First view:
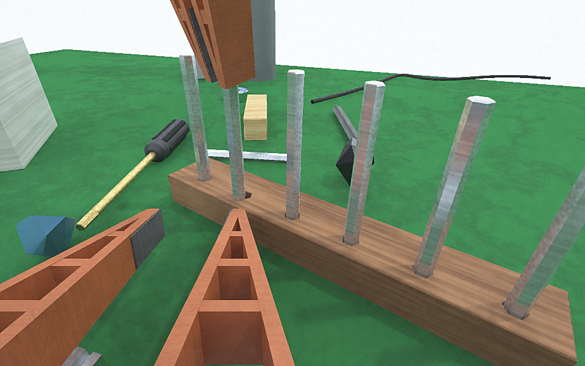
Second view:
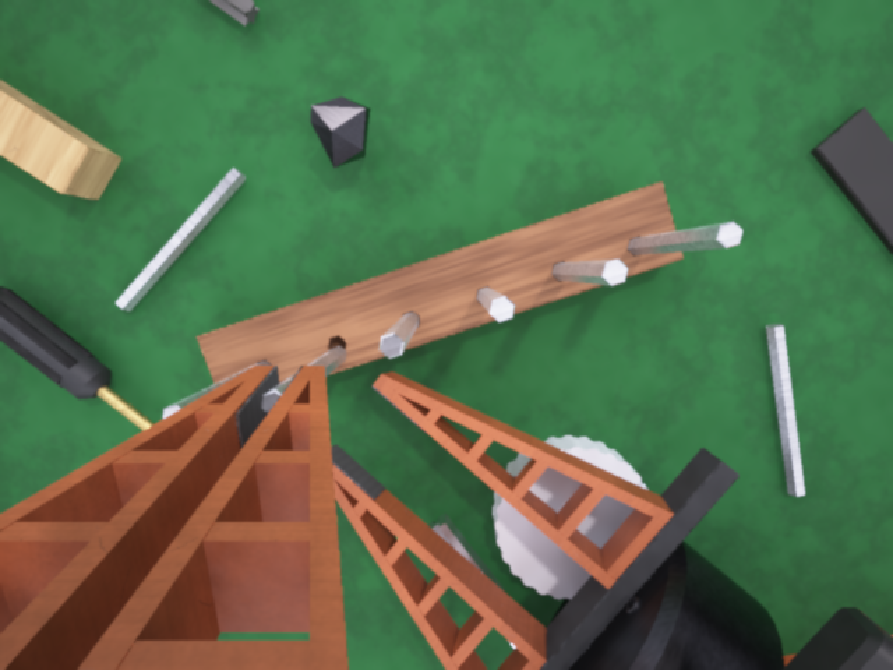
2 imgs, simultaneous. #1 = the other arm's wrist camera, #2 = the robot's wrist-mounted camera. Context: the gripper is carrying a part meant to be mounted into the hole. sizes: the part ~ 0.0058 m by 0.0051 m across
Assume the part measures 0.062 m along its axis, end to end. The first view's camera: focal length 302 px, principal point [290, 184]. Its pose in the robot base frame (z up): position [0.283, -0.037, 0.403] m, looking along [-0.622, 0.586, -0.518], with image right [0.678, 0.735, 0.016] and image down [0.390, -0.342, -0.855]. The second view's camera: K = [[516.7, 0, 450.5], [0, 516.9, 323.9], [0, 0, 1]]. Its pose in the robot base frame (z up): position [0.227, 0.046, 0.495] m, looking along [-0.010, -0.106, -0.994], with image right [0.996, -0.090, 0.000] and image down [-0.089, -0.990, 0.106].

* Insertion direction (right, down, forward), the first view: [-0.02, 0.85, 0.52]
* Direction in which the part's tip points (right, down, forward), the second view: [0.00, -0.11, 0.99]
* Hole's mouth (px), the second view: [336, 345]
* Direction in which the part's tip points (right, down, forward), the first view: [-0.02, 0.85, 0.52]
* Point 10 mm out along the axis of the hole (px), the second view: [329, 350]

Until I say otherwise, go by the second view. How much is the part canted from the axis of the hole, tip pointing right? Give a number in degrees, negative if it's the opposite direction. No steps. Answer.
0
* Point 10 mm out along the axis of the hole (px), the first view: [243, 175]
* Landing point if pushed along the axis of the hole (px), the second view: [339, 354]
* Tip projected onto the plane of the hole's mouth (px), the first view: [239, 197]
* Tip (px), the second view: [338, 354]
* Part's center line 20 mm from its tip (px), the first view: [236, 155]
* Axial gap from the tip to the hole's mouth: 0.1 mm
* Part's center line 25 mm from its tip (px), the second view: [319, 369]
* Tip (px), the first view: [239, 197]
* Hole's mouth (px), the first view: [244, 194]

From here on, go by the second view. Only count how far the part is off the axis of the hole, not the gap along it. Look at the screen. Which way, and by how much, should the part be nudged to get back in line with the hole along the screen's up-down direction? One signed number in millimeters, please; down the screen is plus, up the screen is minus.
-2.9 mm

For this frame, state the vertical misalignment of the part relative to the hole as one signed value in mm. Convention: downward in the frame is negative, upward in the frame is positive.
-2.9 mm

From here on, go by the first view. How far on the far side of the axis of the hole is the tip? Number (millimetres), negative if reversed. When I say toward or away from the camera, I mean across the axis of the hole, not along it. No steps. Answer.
-1.9

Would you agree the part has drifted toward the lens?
Yes
